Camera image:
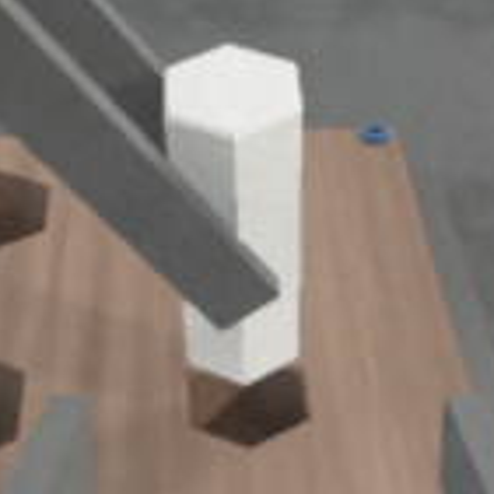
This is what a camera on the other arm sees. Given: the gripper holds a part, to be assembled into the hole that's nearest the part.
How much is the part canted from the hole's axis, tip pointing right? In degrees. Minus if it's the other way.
2
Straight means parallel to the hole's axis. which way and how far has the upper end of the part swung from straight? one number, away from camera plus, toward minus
-7°
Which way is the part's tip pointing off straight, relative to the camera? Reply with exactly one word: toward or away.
away
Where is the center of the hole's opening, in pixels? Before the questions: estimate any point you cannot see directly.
[245, 396]
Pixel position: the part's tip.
[241, 339]
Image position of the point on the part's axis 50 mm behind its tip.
[231, 89]
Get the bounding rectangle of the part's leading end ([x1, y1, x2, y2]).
[192, 300, 292, 380]
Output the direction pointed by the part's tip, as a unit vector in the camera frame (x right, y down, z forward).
[0.01, 0.65, 0.76]
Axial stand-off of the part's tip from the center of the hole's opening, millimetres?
13 mm
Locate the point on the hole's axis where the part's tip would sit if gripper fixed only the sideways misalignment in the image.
[246, 340]
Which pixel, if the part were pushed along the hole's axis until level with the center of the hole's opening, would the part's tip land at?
[241, 394]
